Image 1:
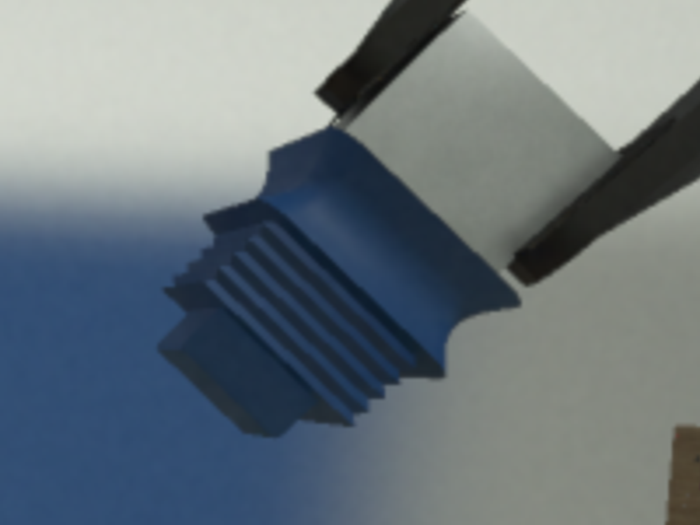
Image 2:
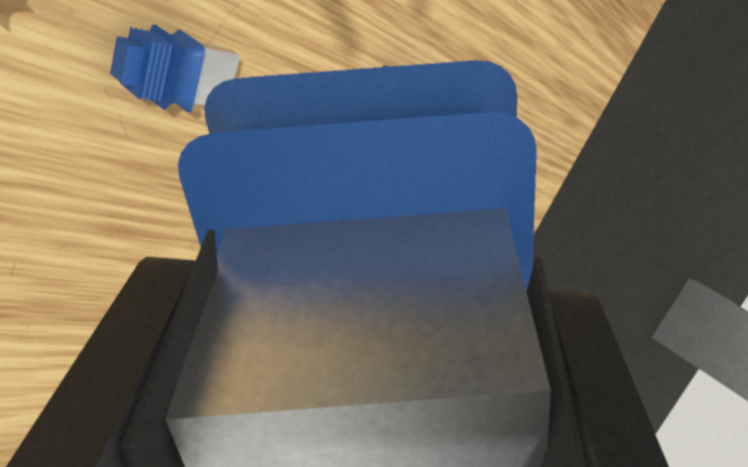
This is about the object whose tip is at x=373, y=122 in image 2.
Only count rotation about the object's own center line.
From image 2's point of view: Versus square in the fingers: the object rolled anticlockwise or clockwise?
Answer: Anticlockwise
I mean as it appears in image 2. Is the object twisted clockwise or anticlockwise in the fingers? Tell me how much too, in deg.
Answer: 9.6° anticlockwise
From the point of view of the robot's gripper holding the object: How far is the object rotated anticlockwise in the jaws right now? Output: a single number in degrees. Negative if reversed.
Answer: +9.6
